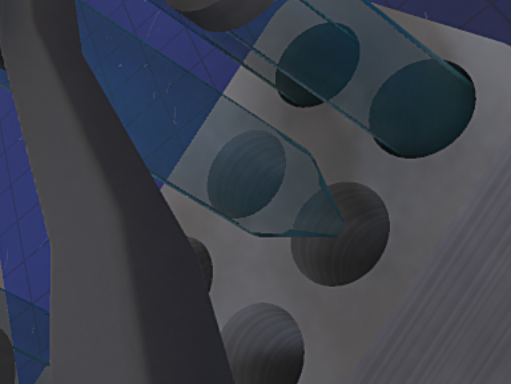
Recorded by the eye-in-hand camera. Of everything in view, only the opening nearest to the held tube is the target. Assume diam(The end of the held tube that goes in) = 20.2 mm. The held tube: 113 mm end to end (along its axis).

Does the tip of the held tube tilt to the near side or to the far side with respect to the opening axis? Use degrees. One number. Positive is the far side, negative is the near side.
-1

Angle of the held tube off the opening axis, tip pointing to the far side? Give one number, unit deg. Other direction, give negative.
-1

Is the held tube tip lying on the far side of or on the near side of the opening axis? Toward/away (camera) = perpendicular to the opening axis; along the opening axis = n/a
Far side

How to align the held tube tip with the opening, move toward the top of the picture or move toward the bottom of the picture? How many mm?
Down, 0.7 mm
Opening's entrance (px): x=337, y=232
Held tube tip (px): x=333, y=225
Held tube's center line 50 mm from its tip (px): x=159, y=117
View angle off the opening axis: 41°
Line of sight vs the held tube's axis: 43°
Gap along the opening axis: 1.1 mm
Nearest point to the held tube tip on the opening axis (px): x=334, y=230
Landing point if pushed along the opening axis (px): x=336, y=228
